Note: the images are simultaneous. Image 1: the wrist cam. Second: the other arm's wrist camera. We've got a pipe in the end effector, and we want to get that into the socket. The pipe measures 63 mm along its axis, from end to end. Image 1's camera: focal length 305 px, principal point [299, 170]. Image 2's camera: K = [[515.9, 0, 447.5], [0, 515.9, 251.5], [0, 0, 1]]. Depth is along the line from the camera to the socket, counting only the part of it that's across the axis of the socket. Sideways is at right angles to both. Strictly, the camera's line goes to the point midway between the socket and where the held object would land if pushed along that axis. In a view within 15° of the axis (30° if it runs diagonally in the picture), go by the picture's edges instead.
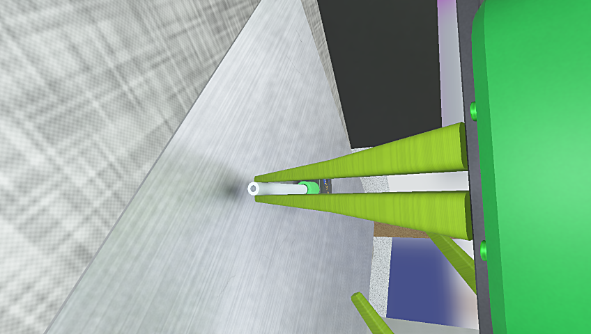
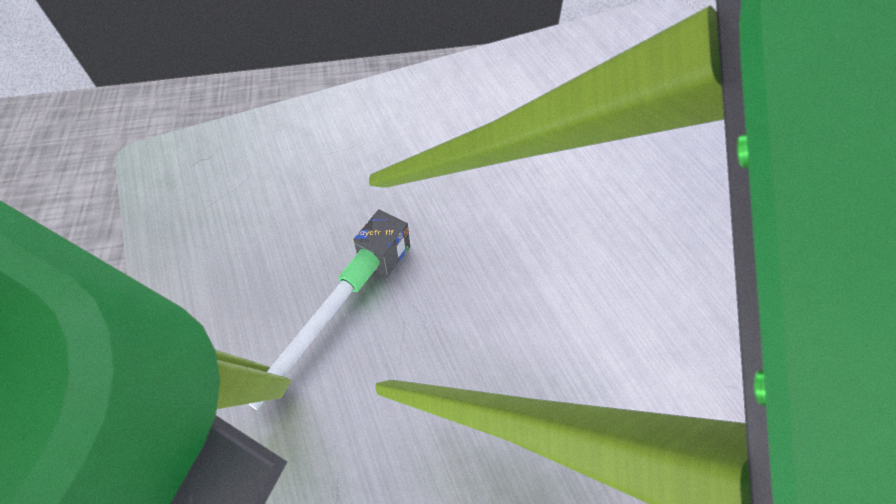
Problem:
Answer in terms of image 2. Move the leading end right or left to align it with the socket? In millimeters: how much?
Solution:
0 mm
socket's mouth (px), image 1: [303, 189]
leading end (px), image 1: [303, 189]
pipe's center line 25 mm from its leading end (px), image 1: [286, 189]
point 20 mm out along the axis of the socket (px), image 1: [290, 189]
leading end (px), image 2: [347, 285]
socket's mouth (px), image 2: [347, 284]
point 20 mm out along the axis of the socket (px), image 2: [319, 319]
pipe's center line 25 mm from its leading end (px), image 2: [311, 329]
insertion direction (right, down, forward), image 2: [0.51, -0.72, 0.48]
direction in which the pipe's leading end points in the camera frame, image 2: [0.51, -0.71, 0.48]
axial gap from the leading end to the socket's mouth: 0 mm
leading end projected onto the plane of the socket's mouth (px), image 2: [348, 284]
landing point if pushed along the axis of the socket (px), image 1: [303, 189]
